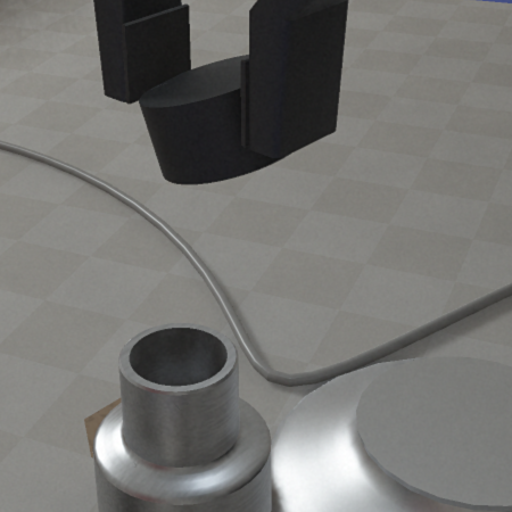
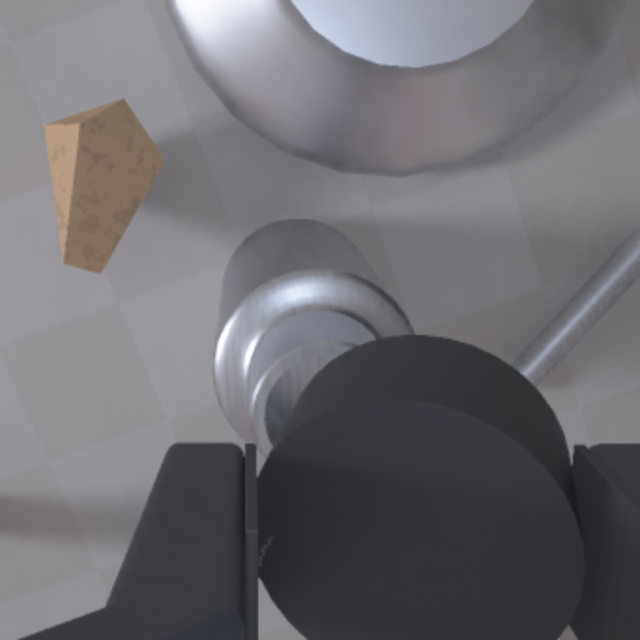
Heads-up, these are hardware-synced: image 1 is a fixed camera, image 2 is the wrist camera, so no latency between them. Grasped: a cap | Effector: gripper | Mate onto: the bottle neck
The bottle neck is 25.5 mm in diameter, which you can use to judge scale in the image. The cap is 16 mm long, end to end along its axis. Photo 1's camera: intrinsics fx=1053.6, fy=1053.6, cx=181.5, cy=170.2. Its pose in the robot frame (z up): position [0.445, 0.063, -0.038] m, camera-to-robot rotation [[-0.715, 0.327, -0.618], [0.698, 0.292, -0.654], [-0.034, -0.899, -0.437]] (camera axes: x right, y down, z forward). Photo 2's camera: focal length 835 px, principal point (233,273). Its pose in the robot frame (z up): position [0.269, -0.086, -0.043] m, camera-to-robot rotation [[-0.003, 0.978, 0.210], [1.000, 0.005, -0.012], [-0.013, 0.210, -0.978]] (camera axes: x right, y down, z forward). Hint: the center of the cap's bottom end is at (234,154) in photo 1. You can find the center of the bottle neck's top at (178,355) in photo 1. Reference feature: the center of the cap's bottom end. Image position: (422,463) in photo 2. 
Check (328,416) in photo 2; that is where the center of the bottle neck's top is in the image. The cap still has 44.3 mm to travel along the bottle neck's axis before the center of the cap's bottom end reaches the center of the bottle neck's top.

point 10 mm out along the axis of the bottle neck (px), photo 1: (176,316)
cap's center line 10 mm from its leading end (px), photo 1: (220,107)
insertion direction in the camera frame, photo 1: [0.03, 0.90, 0.44]
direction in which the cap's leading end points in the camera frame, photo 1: [0.29, 0.91, 0.29]
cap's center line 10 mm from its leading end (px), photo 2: (412,515)
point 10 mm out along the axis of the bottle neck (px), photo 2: (335,441)
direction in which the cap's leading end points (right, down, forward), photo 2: [0.29, -0.28, 0.91]
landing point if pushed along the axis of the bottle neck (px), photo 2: (364,342)
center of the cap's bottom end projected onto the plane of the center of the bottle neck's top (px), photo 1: (237,340)
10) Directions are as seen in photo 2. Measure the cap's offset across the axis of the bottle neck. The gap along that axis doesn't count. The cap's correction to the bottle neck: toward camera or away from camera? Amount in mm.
Away from camera, 10 mm.
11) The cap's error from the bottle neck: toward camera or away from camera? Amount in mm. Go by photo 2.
Toward camera, 10 mm.
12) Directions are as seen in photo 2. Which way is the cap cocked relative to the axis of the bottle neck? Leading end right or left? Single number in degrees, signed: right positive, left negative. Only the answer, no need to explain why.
17
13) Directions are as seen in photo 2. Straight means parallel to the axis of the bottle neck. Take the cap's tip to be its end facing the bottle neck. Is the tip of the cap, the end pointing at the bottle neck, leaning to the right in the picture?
Yes
